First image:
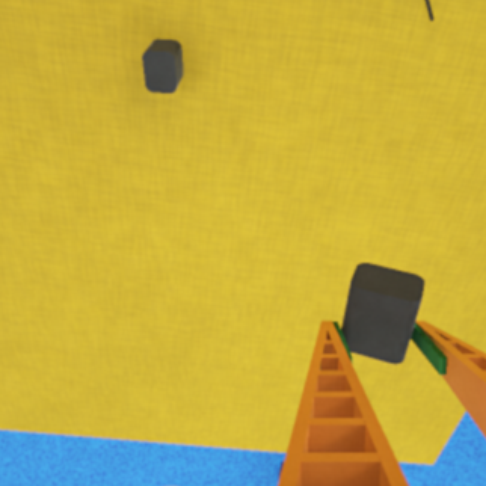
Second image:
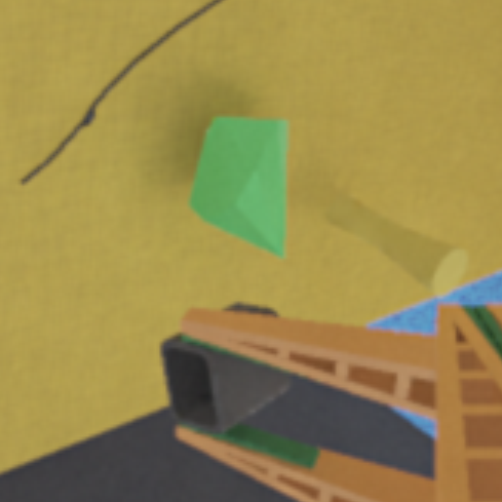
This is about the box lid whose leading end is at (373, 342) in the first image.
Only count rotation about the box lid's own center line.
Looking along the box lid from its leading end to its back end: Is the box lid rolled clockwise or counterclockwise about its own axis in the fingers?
Counterclockwise

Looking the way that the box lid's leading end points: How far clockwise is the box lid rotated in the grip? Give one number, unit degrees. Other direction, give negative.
19

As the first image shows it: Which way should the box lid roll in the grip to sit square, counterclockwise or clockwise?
Counterclockwise
